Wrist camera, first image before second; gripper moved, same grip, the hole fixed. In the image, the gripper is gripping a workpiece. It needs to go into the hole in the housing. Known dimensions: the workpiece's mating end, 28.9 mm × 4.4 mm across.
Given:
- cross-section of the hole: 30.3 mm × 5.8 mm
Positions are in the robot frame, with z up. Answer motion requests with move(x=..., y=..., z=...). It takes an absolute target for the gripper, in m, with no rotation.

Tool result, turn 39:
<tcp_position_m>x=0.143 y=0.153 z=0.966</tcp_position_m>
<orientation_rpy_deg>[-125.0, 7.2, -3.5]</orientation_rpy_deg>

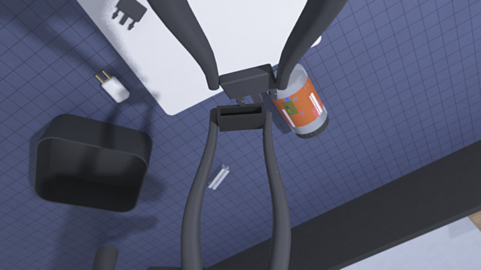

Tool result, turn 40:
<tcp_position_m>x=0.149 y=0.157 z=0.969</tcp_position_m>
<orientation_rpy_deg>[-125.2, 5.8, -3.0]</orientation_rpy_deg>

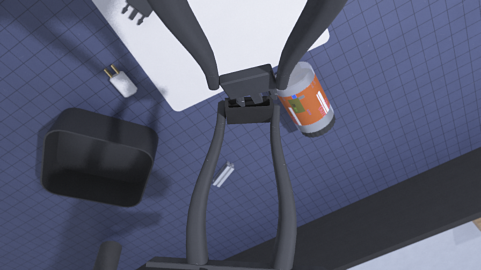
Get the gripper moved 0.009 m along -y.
move(x=0.149, y=0.148, z=0.969)
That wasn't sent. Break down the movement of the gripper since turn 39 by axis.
x=0.006 y=0.004 z=0.003
